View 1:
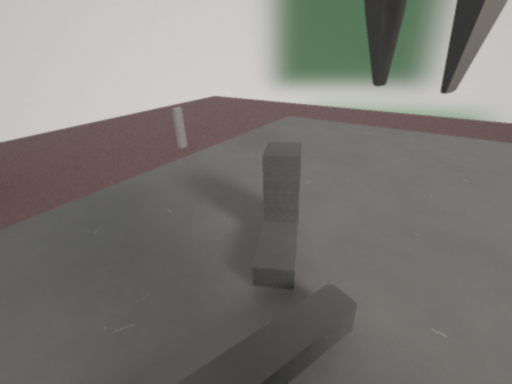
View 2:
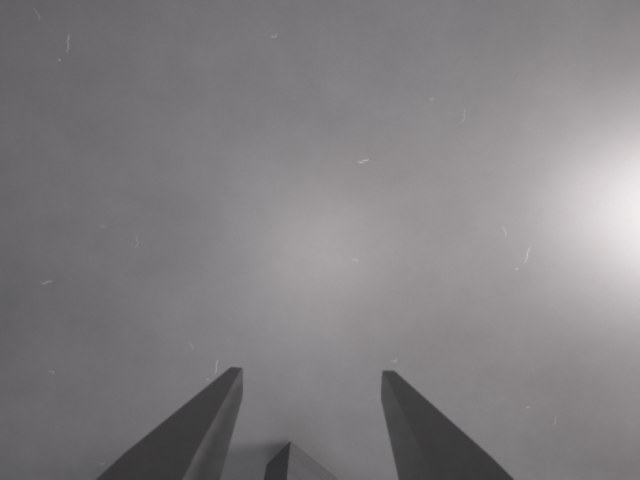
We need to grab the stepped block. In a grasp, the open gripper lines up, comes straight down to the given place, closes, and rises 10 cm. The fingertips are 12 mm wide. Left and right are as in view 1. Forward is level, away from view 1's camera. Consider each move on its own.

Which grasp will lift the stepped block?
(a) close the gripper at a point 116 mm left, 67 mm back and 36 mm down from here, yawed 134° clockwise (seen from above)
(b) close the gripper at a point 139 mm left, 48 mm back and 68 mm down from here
(a)

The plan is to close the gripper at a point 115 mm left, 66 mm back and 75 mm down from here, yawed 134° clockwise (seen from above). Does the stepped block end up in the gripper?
Yes

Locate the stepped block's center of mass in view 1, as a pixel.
(281, 206)

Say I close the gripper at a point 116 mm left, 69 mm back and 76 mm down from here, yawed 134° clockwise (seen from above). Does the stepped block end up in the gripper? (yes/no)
yes

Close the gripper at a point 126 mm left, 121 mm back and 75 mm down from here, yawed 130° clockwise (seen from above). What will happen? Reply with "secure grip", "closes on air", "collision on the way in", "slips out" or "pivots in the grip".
closes on air

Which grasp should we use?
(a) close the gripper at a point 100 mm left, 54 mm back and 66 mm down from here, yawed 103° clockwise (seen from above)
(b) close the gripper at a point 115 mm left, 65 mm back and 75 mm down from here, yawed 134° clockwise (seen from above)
(b)

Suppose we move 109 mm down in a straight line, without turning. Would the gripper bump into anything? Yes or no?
Yes

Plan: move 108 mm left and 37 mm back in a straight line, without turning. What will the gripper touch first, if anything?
Nothing

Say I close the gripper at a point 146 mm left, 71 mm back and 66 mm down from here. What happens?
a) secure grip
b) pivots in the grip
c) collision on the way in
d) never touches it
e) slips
d

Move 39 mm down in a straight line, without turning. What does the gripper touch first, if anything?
Nothing

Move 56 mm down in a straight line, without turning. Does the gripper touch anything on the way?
No
